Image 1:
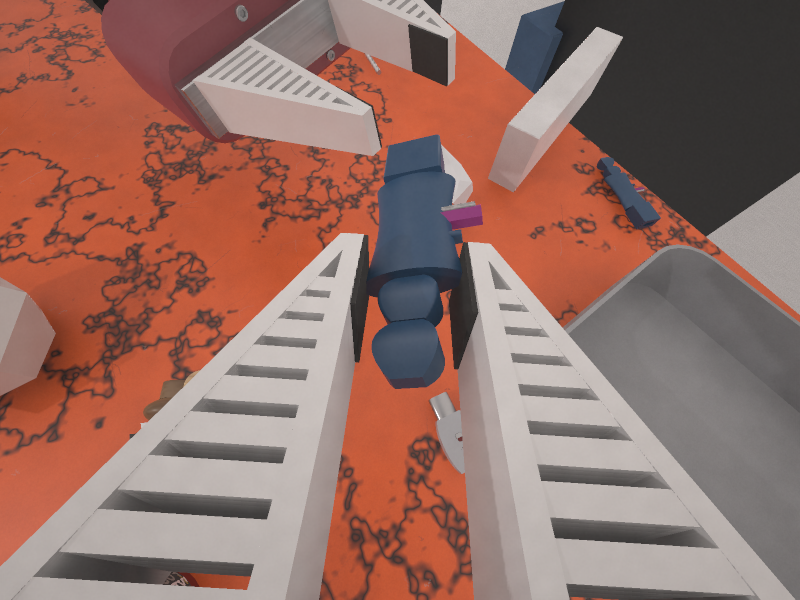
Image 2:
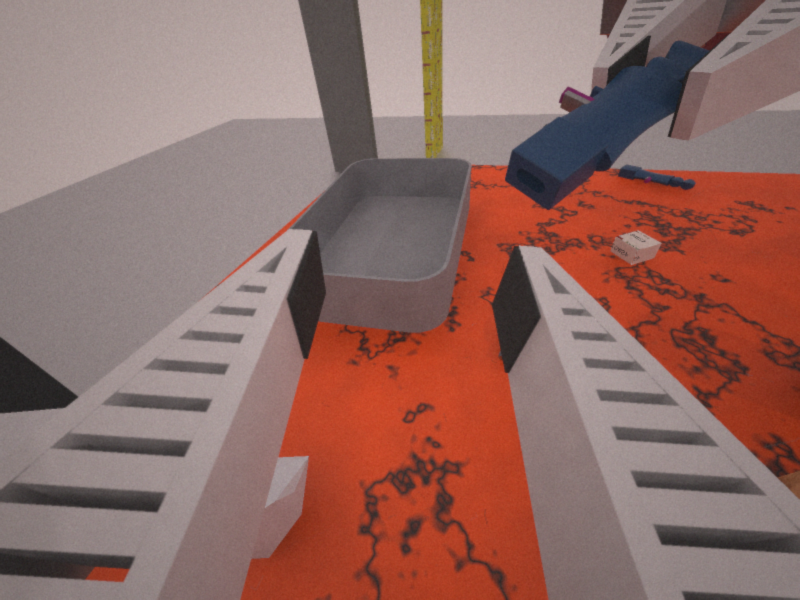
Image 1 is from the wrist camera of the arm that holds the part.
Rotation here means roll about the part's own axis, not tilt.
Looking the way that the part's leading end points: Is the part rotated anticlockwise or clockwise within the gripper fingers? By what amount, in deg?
17 degrees anticlockwise

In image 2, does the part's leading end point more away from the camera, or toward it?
toward

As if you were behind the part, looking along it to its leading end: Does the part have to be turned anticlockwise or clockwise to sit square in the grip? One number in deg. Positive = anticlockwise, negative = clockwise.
-17

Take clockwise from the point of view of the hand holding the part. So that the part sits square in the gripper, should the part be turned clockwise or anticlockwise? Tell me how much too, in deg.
17 degrees clockwise
